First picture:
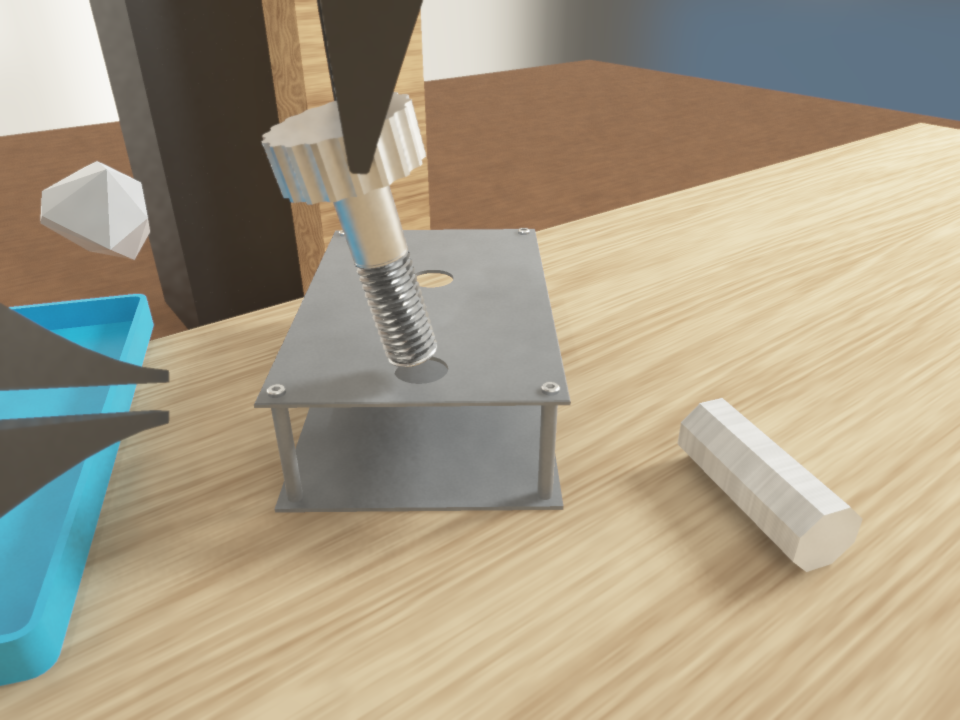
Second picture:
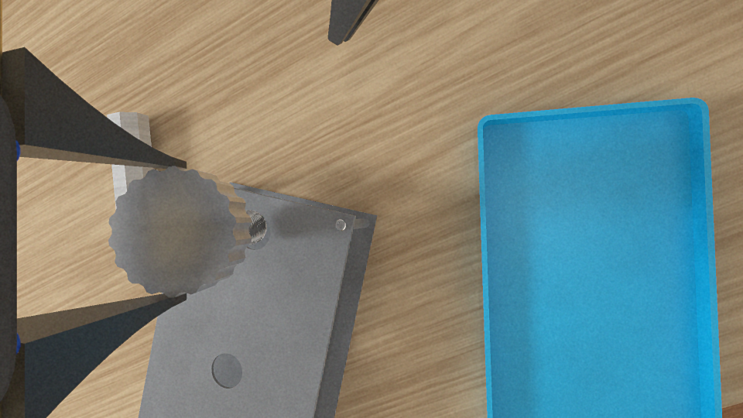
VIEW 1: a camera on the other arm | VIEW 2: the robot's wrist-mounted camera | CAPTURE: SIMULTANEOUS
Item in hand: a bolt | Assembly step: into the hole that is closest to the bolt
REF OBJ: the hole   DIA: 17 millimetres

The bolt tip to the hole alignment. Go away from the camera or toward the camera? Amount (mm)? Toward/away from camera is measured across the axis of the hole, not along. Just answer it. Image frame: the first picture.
away, 3 mm

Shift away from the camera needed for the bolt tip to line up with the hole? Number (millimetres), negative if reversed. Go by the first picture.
3

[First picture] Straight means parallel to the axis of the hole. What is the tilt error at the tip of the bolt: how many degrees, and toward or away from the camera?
2° away from the camera

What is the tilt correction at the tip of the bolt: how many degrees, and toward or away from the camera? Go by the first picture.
2° toward the camera

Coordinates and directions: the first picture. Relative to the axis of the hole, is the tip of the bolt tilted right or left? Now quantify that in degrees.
right, 12°

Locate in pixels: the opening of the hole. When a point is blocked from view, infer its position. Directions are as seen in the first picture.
(421, 369)

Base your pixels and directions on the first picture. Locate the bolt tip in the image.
(412, 353)

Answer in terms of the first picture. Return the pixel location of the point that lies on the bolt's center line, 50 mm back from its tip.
(363, 200)

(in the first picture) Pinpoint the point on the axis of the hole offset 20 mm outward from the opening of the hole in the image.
(417, 312)

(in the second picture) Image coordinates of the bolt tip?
(250, 227)

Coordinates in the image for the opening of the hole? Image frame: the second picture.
(254, 232)

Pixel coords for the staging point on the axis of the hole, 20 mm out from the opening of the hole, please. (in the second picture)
(230, 234)

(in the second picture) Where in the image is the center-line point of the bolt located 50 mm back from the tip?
(204, 229)

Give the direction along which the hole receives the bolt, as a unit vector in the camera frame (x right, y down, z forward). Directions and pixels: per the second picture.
[0.25, 0.01, 0.97]

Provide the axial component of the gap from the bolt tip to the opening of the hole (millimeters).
8 mm

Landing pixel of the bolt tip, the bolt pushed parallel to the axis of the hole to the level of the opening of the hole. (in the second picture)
(259, 226)

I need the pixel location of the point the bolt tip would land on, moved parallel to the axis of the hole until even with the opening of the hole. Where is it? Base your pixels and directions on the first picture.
(414, 374)

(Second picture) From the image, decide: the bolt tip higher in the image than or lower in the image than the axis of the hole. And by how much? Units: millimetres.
higher, 2 mm
